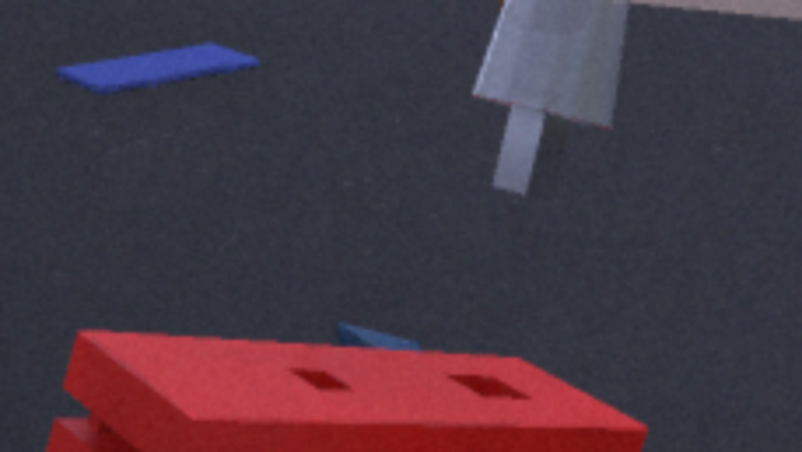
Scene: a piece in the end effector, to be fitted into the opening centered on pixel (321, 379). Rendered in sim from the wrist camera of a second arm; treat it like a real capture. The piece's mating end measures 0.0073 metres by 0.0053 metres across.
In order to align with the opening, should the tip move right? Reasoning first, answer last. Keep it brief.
Tip at (521, 193), opening at (321, 379)
Gap along the axis ≈ 29.9 mm
Pushed straight in, it lands at (466, 390)
Its miss has a component of 142.0 px right
Scale that way ≈ 7.19 px/mm
Offset = 142.0 / 7.19 = 19.7 mm
Final answer: No
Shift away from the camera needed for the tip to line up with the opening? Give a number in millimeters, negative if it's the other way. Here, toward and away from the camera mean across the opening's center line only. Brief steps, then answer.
Tip at (521, 193), opening at (321, 379)
Gap along the axis ≈ 29.9 mm
Pushed straight in, it lands at (466, 390)
Its miss has a component of 25.2 px farther from the camera
Scale that way ≈ 1.82 px/mm
Offset = 25.2 / 1.82 = 13.8 mm
Final answer: -13.8
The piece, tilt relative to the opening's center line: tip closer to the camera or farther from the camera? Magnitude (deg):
Closer, 6°
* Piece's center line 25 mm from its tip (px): (563, 25)
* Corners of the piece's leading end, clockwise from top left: (492, 185), (518, 191), (551, 200), (525, 194)
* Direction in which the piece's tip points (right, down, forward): [-0.24, 0.97, -0.03]
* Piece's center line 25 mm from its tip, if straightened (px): (568, 25)
